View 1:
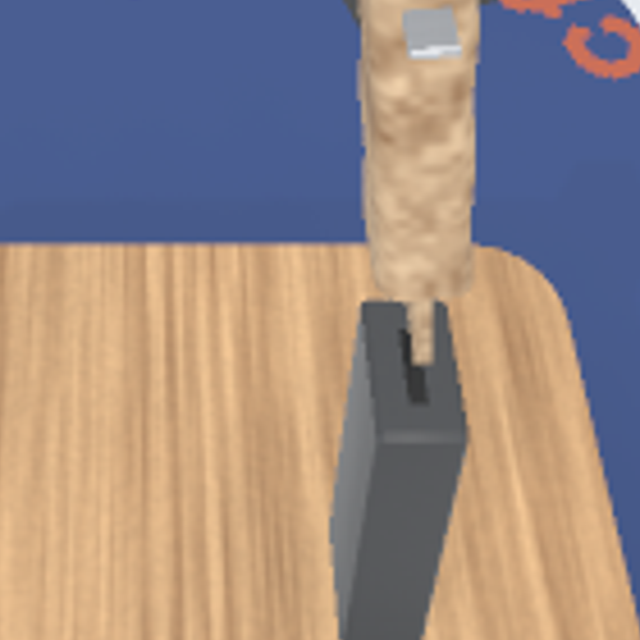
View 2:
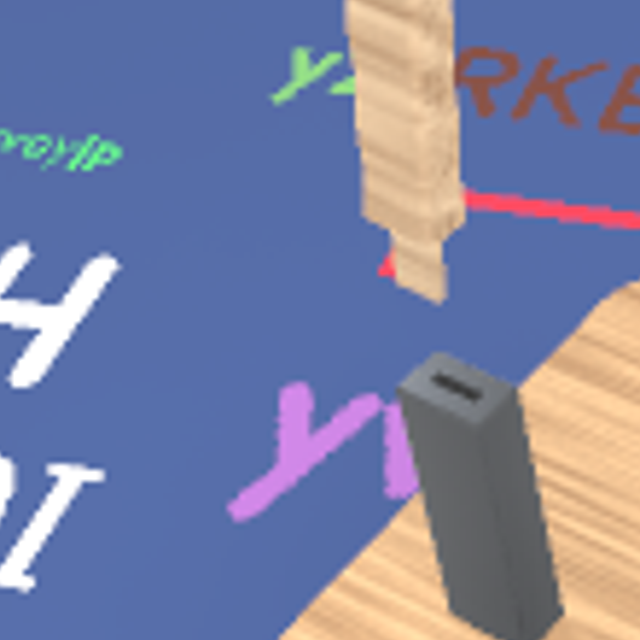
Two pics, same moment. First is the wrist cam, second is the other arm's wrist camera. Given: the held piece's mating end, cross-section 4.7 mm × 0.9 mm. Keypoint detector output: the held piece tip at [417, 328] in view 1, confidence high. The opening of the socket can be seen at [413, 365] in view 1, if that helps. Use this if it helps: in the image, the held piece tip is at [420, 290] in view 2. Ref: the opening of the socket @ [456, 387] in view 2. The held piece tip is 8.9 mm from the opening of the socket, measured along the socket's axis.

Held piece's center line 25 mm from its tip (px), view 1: [415, 16]
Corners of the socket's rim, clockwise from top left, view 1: [398, 328], [417, 328], [429, 404], [409, 404]
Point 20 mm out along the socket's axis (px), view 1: [449, 165]
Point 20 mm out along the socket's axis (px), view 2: [416, 209]
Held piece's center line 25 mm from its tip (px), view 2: [401, 43]
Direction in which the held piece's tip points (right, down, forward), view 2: [-0.02, 0.83, 0.56]
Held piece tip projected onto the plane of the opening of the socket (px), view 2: [438, 366]
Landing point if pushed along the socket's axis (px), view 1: [402, 410]

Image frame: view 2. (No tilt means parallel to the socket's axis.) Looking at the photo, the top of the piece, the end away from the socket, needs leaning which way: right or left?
left

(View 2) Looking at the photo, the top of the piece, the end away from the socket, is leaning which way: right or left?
right

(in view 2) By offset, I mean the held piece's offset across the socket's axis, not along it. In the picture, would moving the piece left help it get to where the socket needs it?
No

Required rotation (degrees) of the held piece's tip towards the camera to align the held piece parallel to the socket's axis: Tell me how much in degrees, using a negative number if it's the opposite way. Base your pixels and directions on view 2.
-1

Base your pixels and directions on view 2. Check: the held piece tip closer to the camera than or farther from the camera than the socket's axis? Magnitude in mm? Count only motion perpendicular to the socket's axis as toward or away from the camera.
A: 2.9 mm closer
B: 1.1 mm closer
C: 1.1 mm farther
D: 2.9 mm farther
D

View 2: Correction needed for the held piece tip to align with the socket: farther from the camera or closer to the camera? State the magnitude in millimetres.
Closer, 2.9 mm

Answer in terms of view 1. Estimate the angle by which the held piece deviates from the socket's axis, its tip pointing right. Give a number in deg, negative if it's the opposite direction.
6
